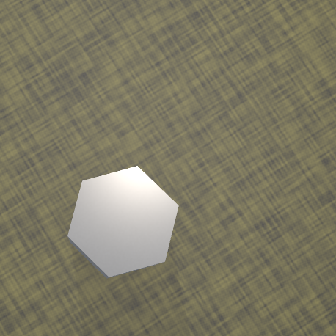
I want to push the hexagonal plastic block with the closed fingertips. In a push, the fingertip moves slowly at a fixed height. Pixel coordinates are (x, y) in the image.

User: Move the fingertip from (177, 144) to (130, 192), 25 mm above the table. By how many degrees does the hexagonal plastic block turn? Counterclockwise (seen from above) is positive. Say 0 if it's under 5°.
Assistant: 19
